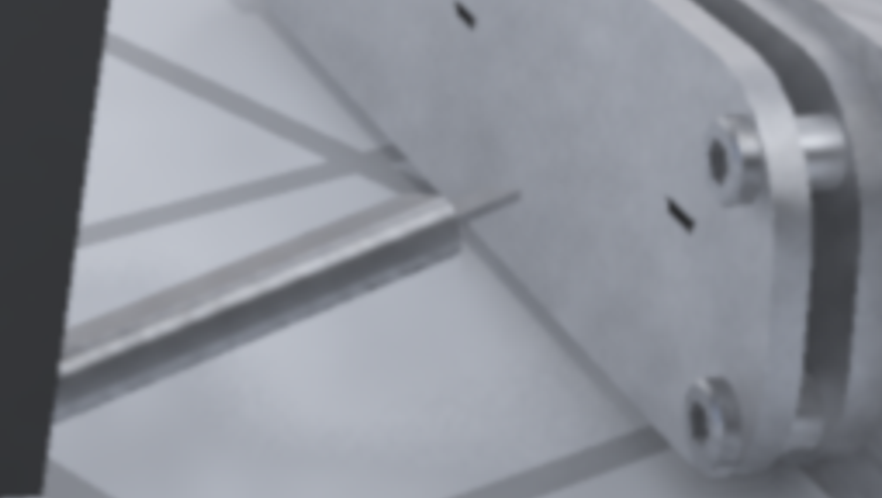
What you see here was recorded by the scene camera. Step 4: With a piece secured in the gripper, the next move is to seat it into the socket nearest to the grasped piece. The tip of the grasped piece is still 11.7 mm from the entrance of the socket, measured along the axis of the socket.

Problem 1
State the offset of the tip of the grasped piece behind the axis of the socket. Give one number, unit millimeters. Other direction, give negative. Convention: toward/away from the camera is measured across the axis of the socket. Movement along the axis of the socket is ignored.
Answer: 2

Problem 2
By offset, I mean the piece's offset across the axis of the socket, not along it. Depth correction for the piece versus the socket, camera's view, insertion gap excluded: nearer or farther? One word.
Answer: nearer

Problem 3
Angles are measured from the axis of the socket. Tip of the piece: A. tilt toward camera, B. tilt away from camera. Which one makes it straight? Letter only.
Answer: A

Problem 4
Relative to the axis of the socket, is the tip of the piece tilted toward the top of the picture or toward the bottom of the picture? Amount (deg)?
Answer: Up, 14 degrees

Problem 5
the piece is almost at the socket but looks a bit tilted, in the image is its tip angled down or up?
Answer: its tip is angled up.

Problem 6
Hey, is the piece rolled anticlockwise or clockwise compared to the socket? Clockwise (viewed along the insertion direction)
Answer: Anticlockwise

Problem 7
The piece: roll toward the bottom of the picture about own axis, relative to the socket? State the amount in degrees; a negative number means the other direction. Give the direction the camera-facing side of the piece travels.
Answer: -16

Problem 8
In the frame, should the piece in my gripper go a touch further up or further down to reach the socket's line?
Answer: down

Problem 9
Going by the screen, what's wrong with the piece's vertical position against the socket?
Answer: It's high
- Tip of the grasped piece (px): (505, 193)
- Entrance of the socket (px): (680, 216)
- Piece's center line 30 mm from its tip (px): (115, 353)
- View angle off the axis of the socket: 67 degrees
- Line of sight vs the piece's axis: 59 degrees
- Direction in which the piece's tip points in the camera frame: [0.75, -0.27, 0.60]
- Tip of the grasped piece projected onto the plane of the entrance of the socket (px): (665, 177)
